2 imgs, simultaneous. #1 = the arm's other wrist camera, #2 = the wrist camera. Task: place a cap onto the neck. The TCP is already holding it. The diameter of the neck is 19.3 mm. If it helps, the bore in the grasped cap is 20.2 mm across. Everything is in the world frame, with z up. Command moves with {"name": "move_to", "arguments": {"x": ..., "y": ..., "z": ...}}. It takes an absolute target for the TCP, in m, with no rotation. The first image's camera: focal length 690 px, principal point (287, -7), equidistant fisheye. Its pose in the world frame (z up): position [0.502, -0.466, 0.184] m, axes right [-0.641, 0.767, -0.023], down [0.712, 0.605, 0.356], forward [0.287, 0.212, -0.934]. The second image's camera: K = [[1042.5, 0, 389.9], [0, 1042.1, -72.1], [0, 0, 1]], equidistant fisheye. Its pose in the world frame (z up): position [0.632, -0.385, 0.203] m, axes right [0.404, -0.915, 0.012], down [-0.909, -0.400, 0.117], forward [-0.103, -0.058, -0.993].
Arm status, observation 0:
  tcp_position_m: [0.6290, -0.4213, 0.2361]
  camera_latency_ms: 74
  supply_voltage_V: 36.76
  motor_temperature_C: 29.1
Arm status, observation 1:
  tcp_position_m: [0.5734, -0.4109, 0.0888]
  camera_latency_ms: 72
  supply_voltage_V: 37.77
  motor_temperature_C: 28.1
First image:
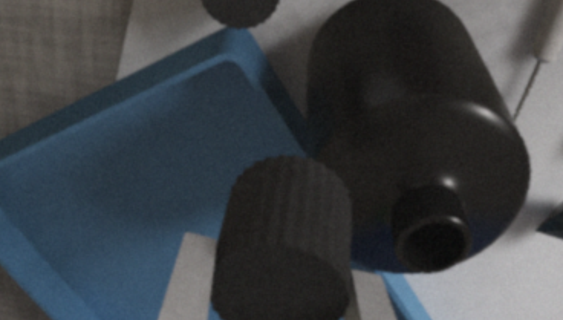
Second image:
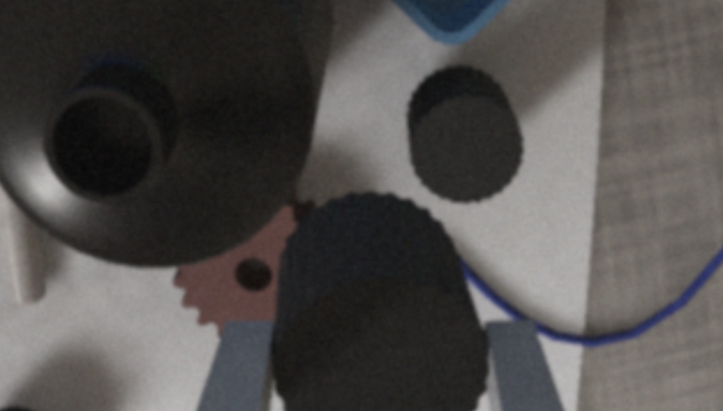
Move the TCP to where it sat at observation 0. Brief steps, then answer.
Now at [0.5734, -0.4109, 0.0888]
Move by [0.0556, -0.0104, 0.1473]
x: 0.5734 + 0.0556 = 0.6290
y: -0.4109 - 0.0104 = -0.4213
z: 0.0888 + 0.1473 = 0.2361
Final answer: {"name": "move_to", "arguments": {"x": 0.6290, "y": -0.4213, "z": 0.2361}}
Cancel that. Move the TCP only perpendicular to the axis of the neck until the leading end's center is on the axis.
{"name": "move_to", "arguments": {"x": 0.5696, "y": -0.3686, "z": 0.0888}}
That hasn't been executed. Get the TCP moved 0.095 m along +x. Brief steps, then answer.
Now at [0.5734, -0.4109, 0.0888]
Move by [0.0950, 0.0000, 0.0000]
x: 0.5734 + 0.0950 = 0.6684
y: -0.4109 + 0.0000 = -0.4109
z: 0.0888 + 0.0000 = 0.0888
Final answer: {"name": "move_to", "arguments": {"x": 0.6684, "y": -0.4109, "z": 0.0888}}
